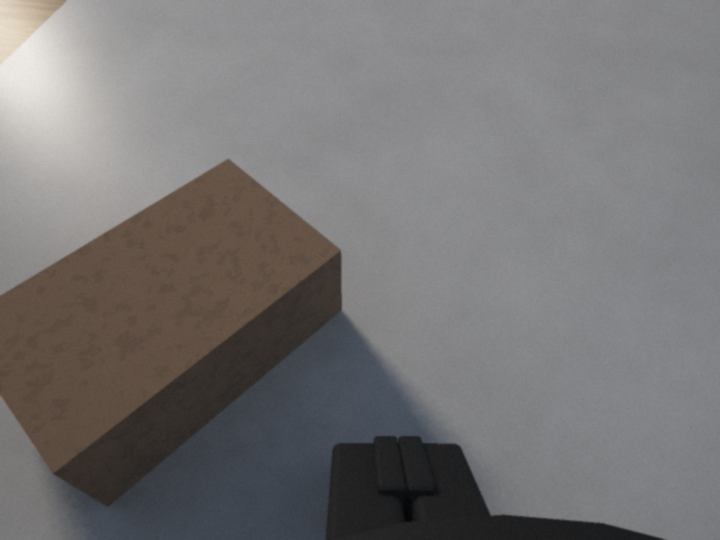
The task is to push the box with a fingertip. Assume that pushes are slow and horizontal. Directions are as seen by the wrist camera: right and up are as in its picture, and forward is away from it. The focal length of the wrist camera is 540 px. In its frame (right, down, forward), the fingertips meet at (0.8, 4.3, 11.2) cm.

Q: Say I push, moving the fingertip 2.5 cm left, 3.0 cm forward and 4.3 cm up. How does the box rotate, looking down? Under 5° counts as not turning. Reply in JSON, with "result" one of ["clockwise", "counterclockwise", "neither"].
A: {"result": "counterclockwise"}

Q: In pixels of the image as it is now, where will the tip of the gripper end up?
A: (293, 270)

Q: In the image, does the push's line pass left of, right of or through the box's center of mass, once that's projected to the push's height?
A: Right of it
